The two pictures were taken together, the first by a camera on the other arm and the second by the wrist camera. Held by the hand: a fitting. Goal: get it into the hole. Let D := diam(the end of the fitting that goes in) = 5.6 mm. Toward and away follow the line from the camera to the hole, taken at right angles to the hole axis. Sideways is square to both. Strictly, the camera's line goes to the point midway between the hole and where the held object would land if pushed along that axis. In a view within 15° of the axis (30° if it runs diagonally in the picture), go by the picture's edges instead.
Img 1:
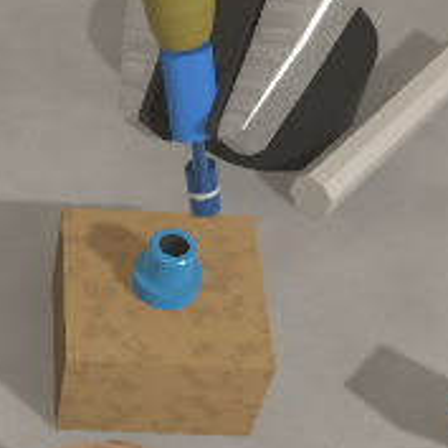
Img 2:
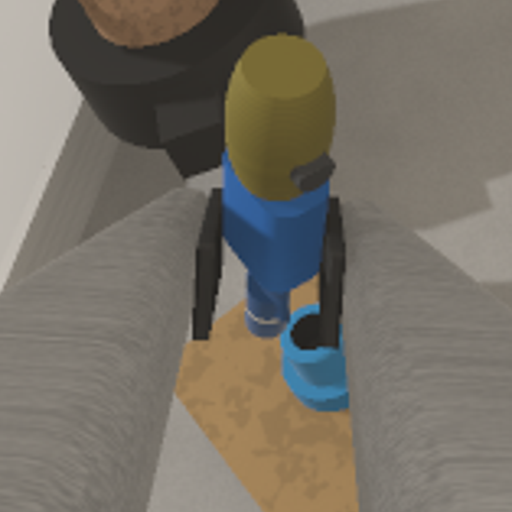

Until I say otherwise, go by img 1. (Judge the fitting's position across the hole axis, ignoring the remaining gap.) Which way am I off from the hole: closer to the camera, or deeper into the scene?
Deeper into the scene.
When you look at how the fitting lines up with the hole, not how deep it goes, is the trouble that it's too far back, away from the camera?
Yes
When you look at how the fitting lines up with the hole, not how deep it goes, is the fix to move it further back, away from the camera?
No
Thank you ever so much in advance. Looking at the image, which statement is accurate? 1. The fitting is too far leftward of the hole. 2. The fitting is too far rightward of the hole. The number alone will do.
2
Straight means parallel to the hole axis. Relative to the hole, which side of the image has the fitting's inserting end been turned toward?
Right
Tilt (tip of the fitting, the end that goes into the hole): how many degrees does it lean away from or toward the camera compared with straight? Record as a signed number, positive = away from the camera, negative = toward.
-9°
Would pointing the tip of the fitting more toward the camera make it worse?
Yes
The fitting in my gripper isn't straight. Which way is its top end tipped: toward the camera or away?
Away from the camera.
